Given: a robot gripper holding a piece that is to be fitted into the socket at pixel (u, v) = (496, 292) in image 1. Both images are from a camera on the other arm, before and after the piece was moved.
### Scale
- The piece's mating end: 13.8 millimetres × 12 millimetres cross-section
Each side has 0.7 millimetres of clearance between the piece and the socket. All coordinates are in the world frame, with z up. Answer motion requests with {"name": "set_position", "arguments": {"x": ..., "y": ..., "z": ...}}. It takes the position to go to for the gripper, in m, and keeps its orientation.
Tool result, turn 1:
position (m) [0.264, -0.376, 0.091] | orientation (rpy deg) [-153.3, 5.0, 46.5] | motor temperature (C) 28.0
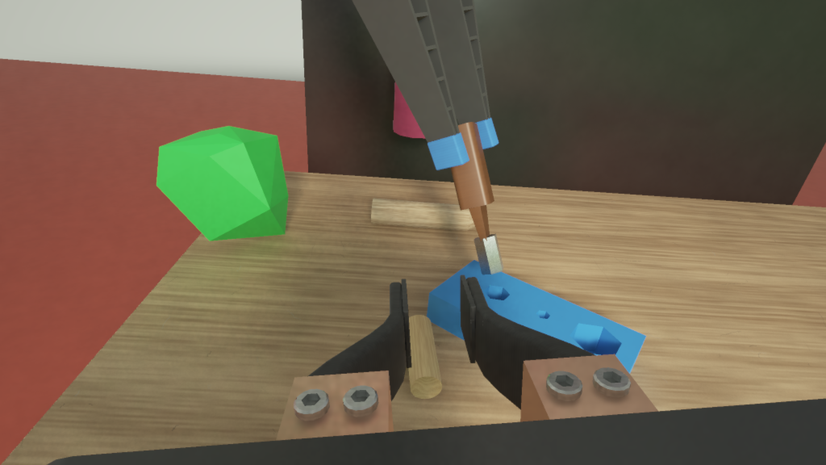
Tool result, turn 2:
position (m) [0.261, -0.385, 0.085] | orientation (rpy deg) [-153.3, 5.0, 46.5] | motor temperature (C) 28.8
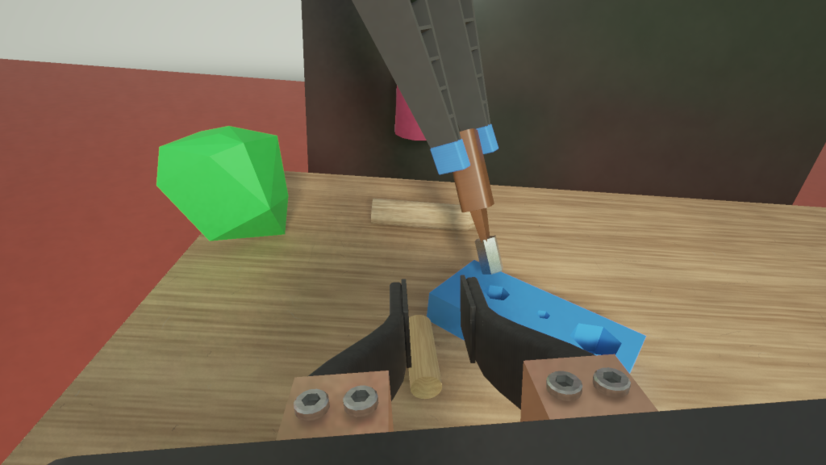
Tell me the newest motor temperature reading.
28.8 C

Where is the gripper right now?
[0.261, -0.385, 0.085]

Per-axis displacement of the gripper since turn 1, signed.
[-0.003, -0.009, -0.006]

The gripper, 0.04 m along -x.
{"name": "set_position", "arguments": {"x": 0.221, "y": -0.385, "z": 0.085}}
